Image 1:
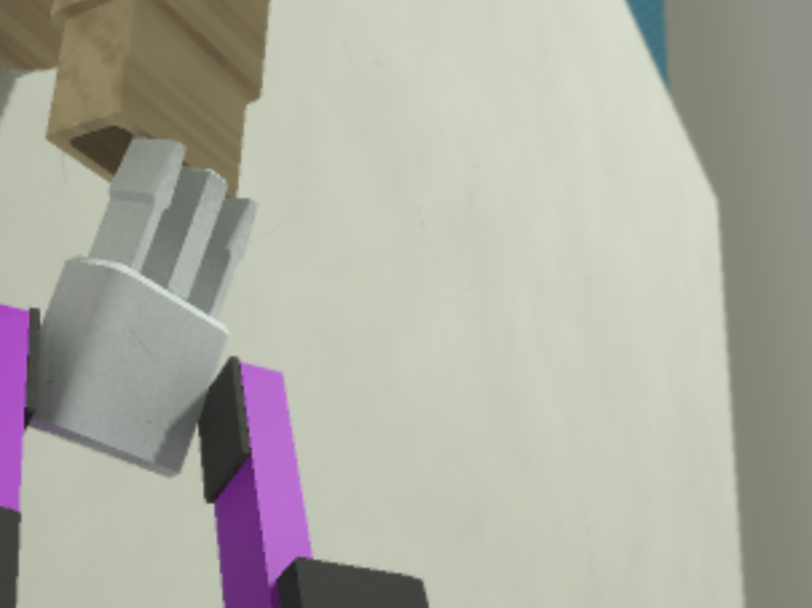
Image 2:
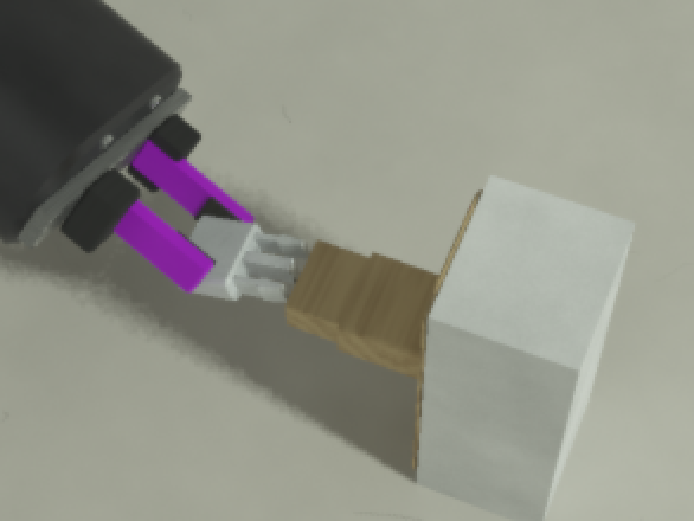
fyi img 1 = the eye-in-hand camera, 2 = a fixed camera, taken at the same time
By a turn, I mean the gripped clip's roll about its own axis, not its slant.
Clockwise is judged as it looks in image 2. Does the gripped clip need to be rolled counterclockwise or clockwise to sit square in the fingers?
Clockwise
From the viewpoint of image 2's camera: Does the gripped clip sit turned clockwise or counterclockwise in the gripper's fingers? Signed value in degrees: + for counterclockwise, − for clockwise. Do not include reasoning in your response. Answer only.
30
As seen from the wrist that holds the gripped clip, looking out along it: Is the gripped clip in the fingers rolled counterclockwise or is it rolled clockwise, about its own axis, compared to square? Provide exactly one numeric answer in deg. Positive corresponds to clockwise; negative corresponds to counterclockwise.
30
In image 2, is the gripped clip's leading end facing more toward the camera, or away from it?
Toward
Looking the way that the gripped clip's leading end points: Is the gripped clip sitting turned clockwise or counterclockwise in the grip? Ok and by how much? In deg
Clockwise, 30 degrees
